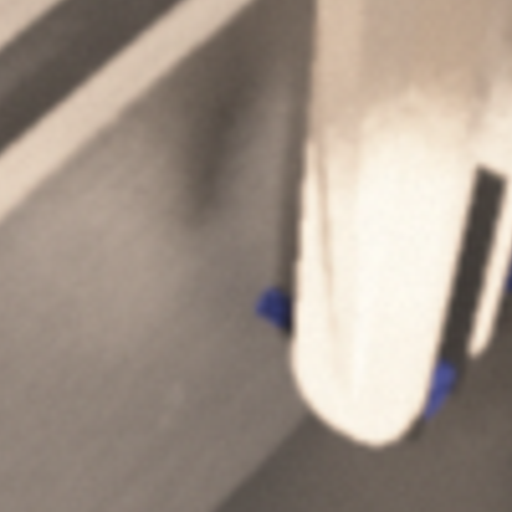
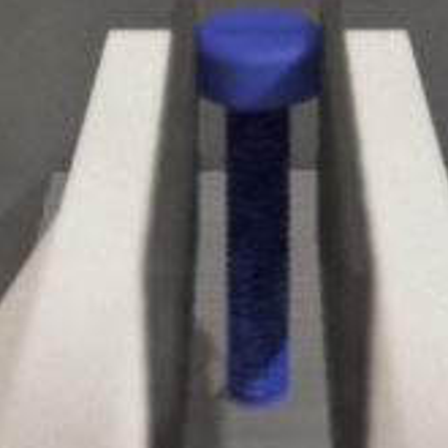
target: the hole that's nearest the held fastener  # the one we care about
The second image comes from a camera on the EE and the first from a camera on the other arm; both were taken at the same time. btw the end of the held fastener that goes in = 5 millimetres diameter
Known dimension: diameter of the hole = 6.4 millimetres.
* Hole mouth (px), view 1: (274, 301)
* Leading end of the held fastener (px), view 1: (265, 301)
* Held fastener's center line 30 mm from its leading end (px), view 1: (434, 394)
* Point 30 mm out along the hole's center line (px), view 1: (441, 396)
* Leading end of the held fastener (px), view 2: (257, 390)
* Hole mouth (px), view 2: (223, 375)
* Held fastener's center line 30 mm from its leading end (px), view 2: (257, 33)
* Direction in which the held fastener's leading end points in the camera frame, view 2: [0.00, 0.90, 0.43]
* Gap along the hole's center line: 0.2 mm
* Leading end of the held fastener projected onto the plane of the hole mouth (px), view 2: (257, 392)
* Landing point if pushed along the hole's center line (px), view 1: (264, 300)
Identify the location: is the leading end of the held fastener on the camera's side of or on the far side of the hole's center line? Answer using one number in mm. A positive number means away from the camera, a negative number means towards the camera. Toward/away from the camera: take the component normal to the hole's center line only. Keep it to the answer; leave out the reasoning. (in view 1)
-3.7
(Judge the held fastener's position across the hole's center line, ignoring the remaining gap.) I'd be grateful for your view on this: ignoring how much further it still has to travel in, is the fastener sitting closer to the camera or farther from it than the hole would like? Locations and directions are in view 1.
closer
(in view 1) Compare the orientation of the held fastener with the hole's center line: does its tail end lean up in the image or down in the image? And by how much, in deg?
Up, 1 deg
